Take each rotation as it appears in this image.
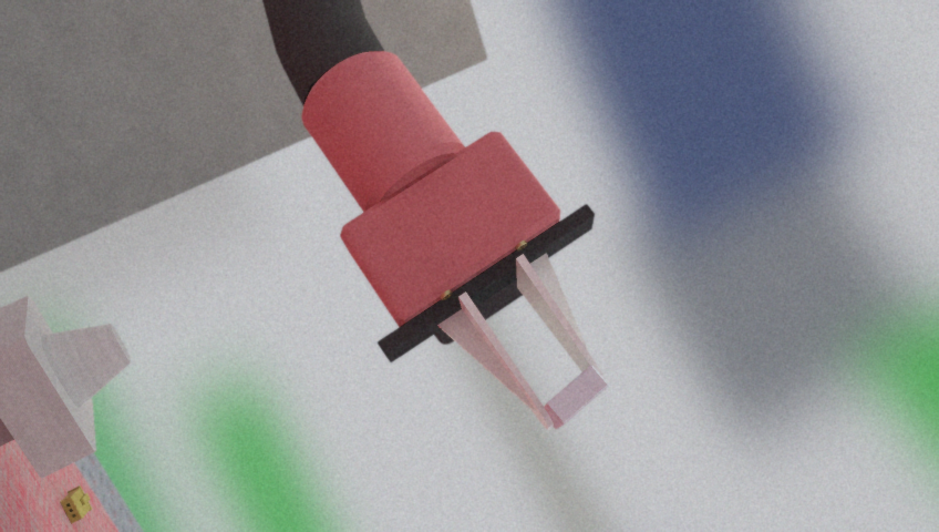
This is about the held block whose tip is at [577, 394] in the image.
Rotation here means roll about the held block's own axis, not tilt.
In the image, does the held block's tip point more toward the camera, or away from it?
toward

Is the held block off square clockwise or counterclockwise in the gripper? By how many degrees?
6° counterclockwise

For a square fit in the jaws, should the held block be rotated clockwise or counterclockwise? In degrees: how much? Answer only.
6° clockwise
